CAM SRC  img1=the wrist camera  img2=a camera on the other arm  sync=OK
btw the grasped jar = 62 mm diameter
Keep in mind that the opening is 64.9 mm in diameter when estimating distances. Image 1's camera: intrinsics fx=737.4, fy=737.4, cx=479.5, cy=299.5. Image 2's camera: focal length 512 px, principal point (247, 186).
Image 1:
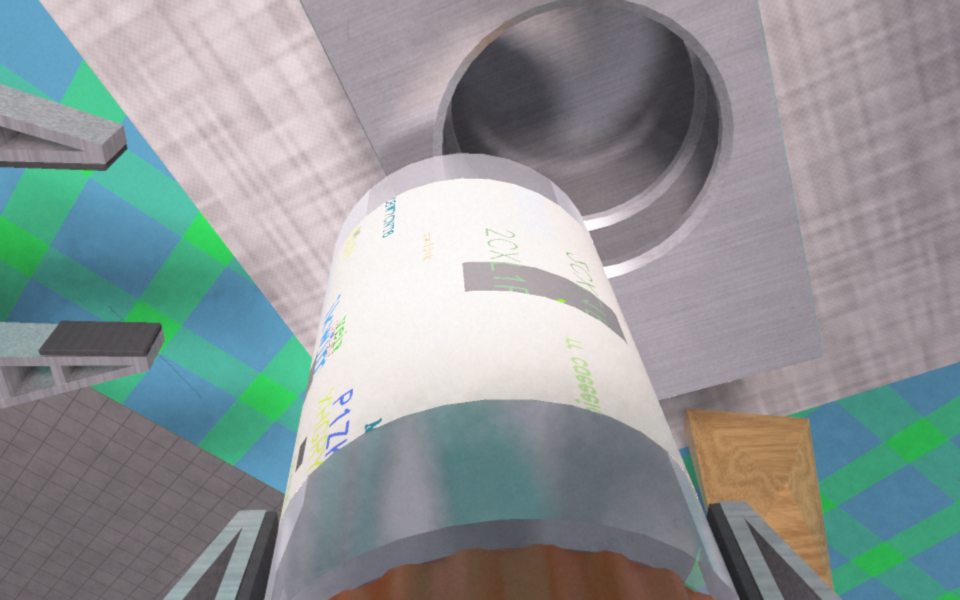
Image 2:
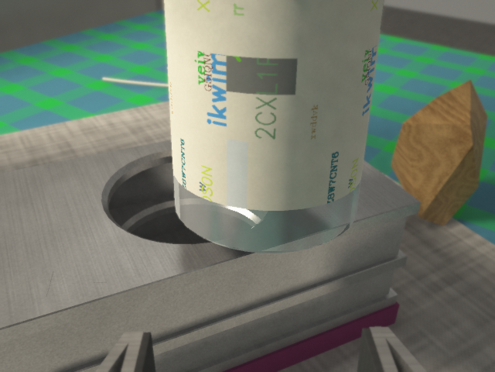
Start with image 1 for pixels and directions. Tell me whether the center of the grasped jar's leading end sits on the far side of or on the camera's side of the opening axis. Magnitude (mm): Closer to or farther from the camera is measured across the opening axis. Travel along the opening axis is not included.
far side, 25.0 mm

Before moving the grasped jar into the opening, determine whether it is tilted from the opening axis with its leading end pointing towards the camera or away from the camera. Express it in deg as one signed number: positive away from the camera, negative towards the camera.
-0.3
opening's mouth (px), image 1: (581, 154)
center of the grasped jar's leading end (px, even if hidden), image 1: (464, 272)
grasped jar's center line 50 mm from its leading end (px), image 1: (477, 411)
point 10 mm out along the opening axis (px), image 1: (584, 171)
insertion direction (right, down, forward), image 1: [0.04, -0.54, 0.84]
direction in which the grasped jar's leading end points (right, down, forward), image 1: [-0.07, -0.54, 0.84]
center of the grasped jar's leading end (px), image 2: (265, 206)
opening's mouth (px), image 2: (190, 189)
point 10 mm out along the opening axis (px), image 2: (189, 167)
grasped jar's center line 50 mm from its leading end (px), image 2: (270, 61)
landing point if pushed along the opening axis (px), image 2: (264, 228)
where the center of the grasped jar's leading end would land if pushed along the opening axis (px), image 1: (466, 252)
